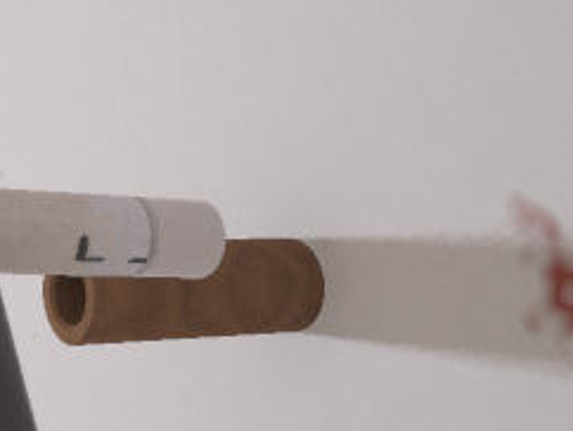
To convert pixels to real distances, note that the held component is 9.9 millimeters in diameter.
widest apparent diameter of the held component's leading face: 61 px
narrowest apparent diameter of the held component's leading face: 41 px
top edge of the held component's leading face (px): (204, 208)
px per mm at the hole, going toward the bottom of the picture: 6.2
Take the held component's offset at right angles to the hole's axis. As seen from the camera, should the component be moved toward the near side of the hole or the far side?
far
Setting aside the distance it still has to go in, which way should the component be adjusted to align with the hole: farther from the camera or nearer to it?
Farther
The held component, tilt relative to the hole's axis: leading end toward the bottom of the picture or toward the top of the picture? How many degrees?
3° down
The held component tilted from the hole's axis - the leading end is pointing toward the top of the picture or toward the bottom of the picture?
down
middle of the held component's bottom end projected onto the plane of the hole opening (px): (219, 239)
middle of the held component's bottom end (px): (204, 239)
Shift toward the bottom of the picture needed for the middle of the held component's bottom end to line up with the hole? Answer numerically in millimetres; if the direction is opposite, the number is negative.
7.2
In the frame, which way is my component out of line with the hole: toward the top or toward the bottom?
top
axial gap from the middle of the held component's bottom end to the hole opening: 2.4 mm
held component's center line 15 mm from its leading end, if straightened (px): (104, 241)
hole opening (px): (66, 293)
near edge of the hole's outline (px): (83, 293)
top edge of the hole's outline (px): (65, 261)
